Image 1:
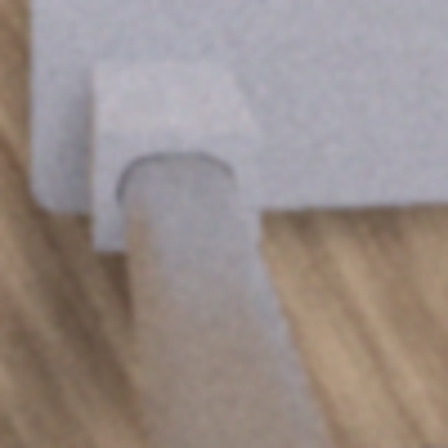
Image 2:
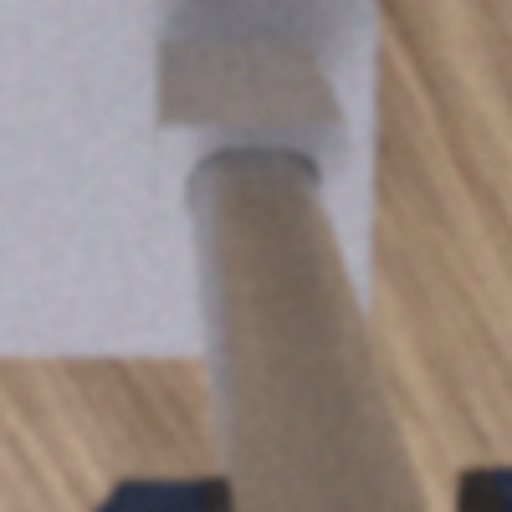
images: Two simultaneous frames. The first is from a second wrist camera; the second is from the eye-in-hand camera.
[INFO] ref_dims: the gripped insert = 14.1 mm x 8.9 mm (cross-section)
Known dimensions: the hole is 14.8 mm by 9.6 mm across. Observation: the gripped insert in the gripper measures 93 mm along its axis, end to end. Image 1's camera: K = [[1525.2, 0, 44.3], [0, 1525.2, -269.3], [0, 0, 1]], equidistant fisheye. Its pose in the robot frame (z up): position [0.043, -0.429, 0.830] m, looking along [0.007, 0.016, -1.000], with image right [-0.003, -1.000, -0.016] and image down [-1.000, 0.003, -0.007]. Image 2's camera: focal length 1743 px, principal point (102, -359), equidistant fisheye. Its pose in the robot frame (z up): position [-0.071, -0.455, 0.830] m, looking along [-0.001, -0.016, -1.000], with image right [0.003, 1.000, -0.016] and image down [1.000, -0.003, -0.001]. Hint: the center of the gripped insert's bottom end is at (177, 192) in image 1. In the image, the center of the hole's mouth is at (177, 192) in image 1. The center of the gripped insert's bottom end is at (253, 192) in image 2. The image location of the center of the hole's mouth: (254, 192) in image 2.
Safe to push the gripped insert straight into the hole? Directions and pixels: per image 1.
Yes. It's lined up and straight, so slide it straight in.

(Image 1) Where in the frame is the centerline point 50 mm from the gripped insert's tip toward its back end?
(214, 346)

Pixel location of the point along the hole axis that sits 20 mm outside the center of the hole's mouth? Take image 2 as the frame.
(268, 254)

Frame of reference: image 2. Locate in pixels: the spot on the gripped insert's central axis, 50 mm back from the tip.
(295, 381)

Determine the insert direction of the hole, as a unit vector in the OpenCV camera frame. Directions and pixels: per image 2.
[0.02, 0.00, 1.00]

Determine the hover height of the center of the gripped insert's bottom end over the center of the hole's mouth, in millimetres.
0.2 mm

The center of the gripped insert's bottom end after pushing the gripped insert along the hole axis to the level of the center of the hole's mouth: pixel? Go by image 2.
(253, 192)

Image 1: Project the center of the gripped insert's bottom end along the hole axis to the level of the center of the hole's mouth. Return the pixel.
(177, 191)

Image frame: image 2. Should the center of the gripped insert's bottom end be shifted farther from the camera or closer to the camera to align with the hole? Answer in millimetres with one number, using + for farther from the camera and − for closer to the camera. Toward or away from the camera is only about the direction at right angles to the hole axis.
0.0
